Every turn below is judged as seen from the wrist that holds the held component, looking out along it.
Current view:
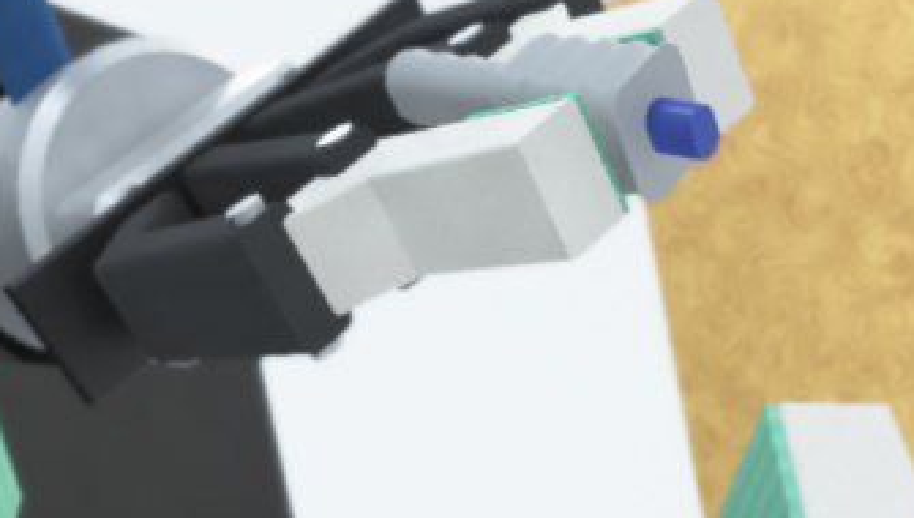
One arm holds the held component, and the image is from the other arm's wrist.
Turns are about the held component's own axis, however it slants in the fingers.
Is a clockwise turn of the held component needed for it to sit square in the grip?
no
